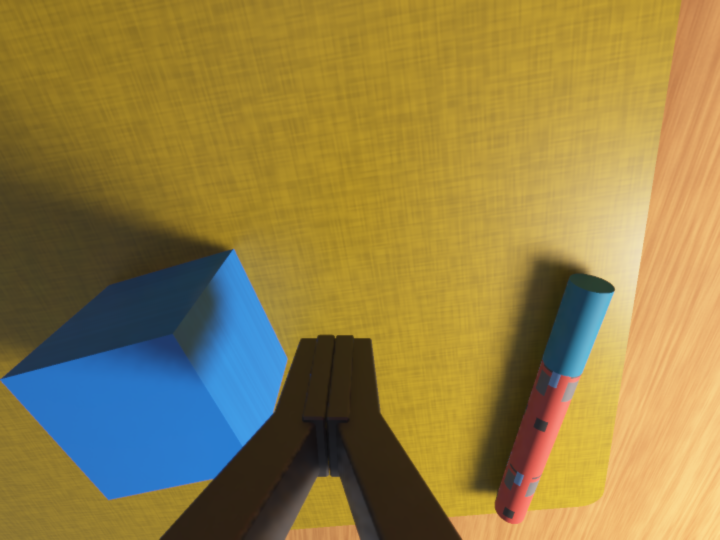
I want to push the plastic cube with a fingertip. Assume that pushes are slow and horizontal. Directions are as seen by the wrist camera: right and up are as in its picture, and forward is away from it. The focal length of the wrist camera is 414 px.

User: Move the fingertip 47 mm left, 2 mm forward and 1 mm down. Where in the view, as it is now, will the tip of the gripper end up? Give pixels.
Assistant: (187, 363)

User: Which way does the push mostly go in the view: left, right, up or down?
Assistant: left

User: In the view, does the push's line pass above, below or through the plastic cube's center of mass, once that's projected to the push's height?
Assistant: Above it

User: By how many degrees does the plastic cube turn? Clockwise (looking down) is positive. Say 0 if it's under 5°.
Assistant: -15
